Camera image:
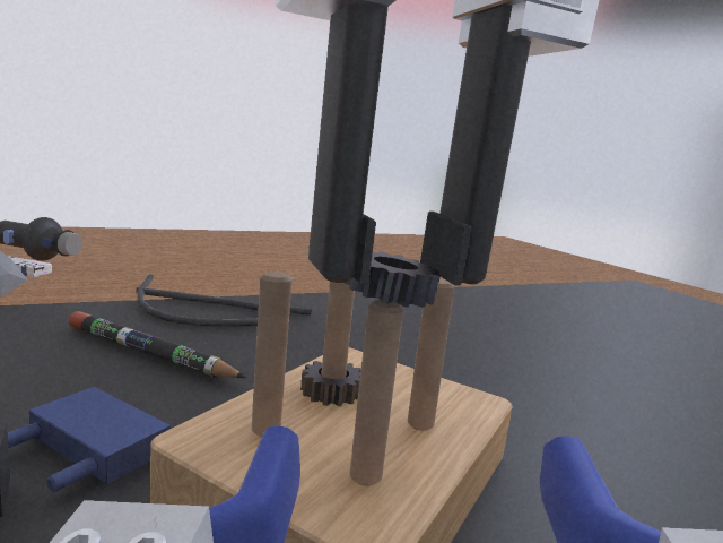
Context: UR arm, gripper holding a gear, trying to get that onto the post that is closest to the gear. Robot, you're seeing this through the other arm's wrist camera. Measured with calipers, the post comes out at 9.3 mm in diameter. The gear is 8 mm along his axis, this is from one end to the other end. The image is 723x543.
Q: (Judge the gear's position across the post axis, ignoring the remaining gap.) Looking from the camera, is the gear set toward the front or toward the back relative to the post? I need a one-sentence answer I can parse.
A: It is set toward the back.
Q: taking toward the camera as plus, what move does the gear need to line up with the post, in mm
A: +1.7 mm
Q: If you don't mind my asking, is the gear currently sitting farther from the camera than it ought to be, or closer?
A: farther
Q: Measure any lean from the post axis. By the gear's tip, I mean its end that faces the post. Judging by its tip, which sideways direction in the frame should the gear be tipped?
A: Right
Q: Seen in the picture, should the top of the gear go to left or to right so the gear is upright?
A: left
